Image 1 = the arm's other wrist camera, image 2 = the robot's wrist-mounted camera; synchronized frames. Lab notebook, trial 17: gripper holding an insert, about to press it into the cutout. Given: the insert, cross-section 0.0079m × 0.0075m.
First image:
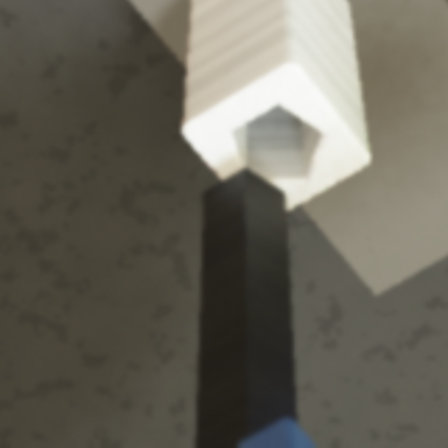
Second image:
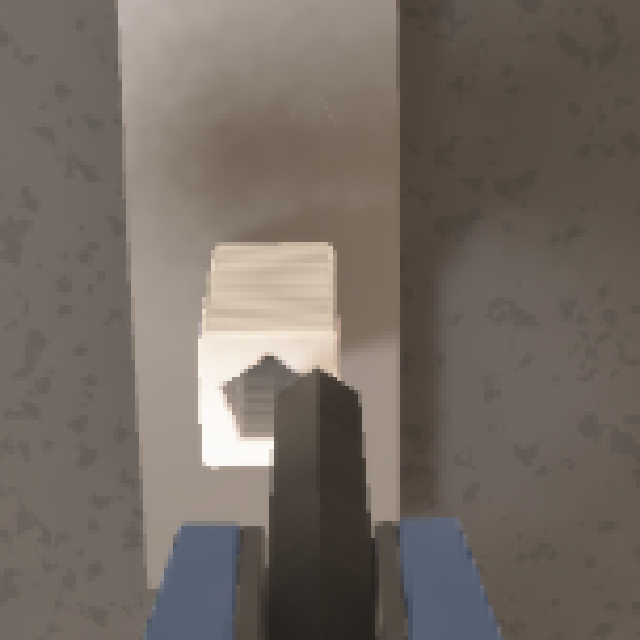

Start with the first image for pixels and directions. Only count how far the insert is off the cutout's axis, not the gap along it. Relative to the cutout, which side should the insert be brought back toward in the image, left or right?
Right
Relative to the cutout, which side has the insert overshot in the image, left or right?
Left
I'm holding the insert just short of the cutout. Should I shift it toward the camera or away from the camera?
I should shift it toward the camera.
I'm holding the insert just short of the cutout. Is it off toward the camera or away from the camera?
It's off away from the camera.
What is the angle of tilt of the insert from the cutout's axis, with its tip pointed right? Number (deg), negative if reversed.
0
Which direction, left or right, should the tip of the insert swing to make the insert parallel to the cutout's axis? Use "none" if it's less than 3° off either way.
none
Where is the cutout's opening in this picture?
(276, 147)
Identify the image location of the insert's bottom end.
(244, 202)
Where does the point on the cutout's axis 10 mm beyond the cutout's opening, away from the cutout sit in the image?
(279, 216)
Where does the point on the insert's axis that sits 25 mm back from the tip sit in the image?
(246, 411)
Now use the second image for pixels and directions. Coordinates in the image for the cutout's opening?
(270, 402)
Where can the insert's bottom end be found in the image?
(318, 407)
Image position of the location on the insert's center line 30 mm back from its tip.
(320, 562)
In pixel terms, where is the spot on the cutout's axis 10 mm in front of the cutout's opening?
(268, 445)
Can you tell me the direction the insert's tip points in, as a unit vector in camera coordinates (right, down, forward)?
[0.01, -0.22, 0.97]
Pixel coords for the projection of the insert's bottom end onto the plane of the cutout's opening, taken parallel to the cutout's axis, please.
(317, 391)
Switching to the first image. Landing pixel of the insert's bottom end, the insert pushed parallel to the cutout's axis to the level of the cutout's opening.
(244, 177)
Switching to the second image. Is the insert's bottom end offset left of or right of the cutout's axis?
Right
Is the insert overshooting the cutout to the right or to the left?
right
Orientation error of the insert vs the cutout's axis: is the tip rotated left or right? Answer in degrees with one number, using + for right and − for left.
0
